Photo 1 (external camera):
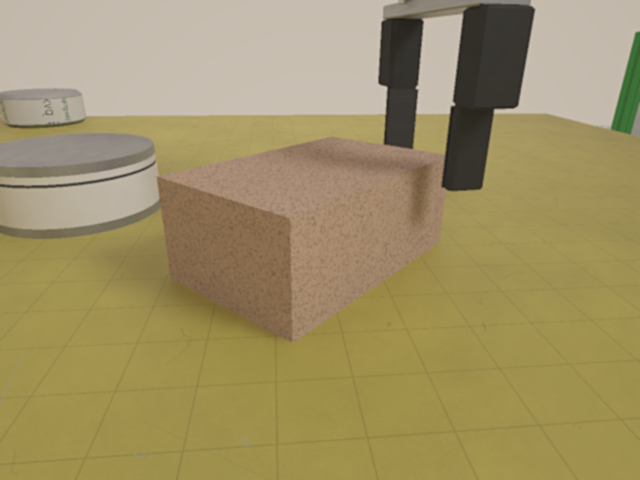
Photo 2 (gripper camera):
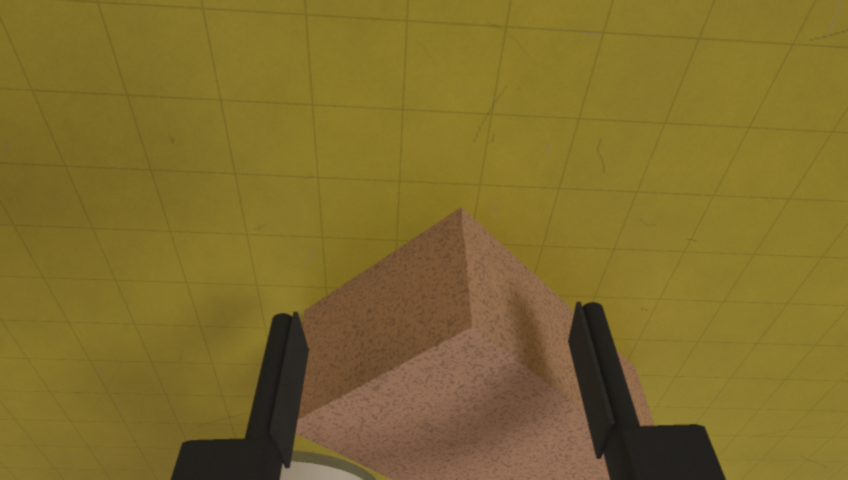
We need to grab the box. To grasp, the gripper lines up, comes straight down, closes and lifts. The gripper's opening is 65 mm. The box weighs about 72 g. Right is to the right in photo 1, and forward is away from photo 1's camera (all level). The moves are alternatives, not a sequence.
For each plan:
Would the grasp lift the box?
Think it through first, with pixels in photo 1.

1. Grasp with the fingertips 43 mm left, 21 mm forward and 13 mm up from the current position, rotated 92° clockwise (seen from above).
Open fingertips: (264, 129) and (394, 127)
Their height above the table: 49 mm
Way in: clear.
Between the pads: nothing. They close 7 mm short of it.
Answer: No

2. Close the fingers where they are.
Open fingertips: (399, 151) and (458, 186)
Their height above the table: 35 mm
Way in: clear.
The fingers overlap it by 7 mm from their tips.
They meet a corner or a slope.
That's too steep for friction to hold.
Answer: No
